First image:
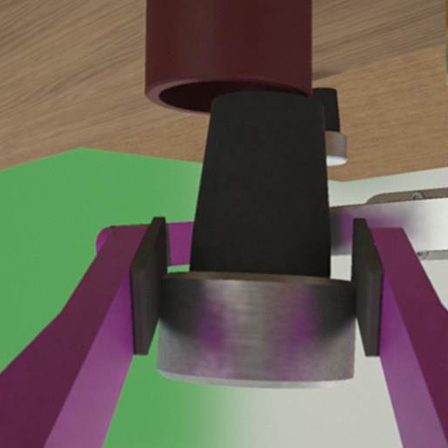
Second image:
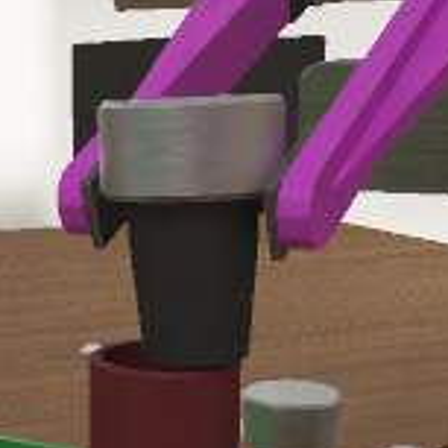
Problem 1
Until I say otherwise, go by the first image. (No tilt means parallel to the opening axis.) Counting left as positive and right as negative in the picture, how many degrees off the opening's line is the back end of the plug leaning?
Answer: 2.3°
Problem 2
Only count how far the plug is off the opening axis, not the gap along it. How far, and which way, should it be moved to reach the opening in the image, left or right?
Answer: 6 mm left
